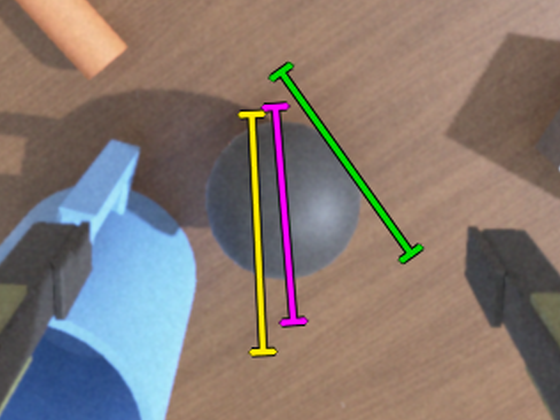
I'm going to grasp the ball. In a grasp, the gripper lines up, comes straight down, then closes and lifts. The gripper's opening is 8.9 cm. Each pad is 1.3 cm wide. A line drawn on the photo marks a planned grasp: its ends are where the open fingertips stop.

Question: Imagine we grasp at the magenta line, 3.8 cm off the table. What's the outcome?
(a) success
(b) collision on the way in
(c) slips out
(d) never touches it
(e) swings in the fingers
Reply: a
